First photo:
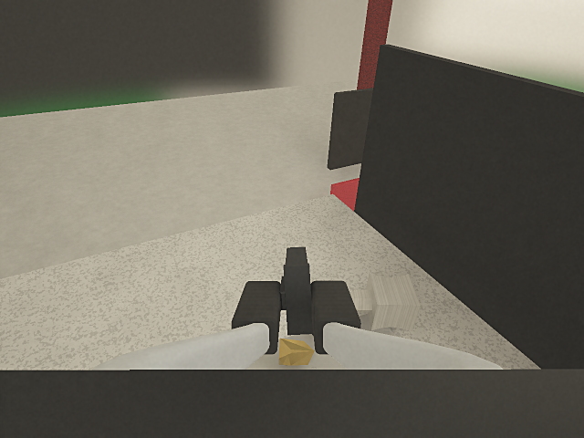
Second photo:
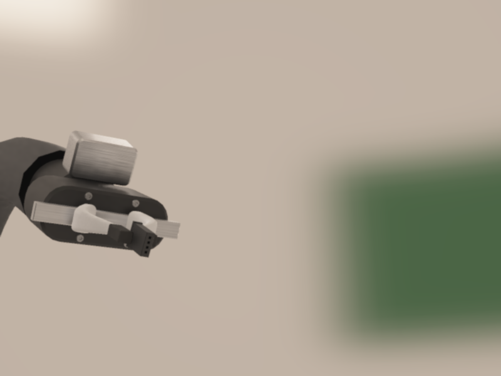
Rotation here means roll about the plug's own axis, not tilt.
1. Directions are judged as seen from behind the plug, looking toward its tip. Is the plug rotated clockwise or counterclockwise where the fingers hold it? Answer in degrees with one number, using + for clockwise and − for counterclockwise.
-3
